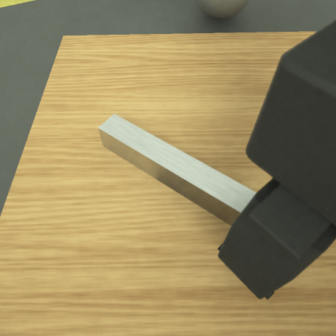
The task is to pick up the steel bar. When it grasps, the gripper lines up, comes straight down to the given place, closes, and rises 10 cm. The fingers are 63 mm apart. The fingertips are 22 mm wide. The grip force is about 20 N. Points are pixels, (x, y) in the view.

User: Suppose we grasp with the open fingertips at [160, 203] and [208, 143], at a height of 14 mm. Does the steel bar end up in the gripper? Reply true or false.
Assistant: true
